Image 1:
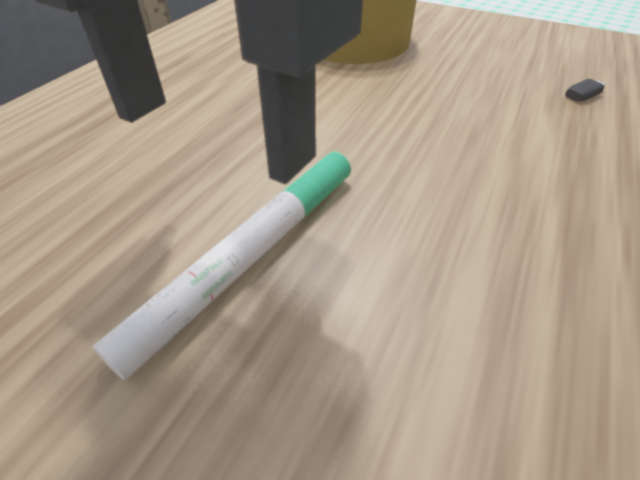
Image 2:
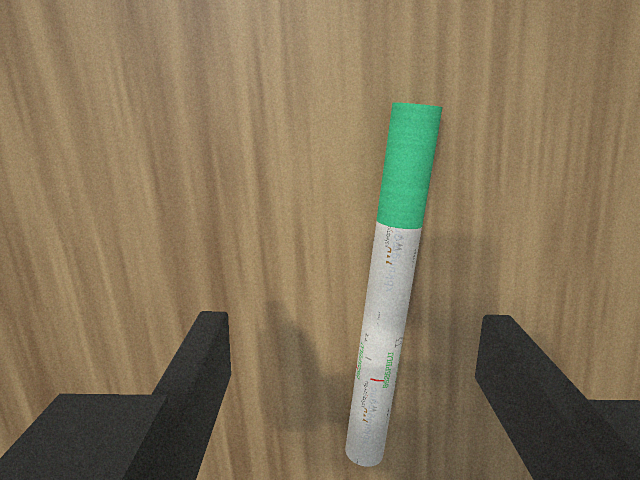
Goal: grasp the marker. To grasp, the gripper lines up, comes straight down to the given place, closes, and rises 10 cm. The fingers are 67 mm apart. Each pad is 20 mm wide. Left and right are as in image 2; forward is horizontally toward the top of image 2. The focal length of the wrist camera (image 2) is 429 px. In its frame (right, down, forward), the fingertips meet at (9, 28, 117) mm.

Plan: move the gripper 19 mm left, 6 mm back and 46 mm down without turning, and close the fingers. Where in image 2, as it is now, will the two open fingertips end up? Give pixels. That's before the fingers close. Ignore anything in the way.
(204, 295) and (381, 297)

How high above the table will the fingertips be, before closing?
6 mm

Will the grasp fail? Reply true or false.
true
